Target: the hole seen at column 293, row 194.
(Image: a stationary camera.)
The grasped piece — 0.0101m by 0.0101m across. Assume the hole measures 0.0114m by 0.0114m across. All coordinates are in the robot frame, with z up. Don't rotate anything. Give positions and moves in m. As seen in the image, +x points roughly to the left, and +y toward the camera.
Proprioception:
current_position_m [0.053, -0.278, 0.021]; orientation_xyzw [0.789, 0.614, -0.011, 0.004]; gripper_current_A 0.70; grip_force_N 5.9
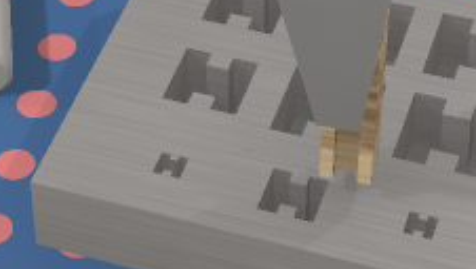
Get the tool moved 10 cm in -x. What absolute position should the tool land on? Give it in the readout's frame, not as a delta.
[-0.047, -0.278, 0.021]
